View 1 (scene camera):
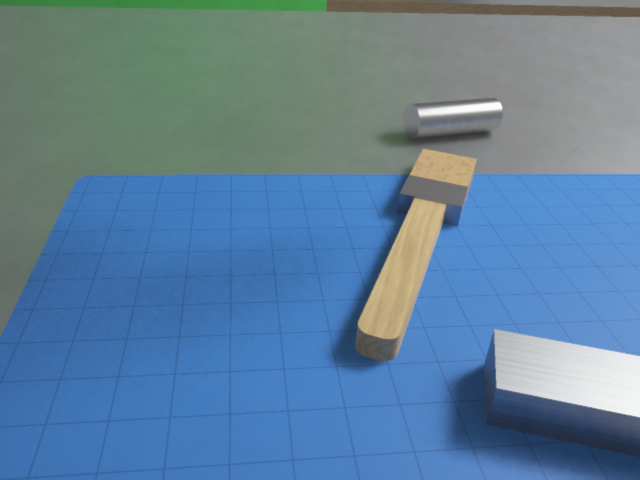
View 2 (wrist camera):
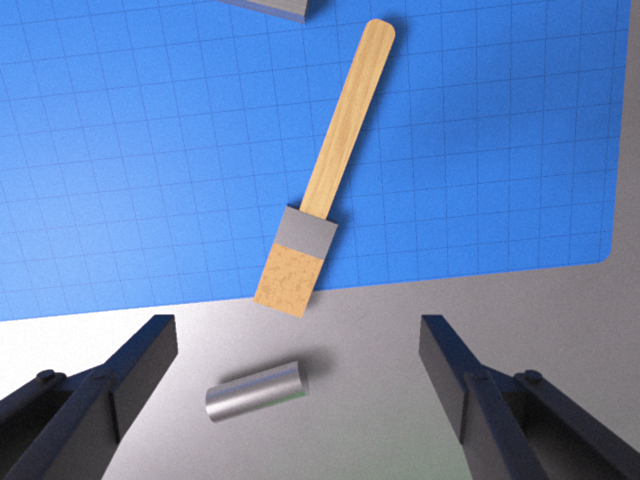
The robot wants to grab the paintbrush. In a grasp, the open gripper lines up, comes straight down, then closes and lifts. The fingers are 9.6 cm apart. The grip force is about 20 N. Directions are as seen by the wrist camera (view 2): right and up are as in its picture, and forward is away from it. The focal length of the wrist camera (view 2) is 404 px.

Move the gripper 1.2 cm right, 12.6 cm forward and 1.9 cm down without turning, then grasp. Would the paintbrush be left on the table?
Yes

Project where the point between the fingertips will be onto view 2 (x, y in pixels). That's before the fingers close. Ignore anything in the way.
[324, 319]
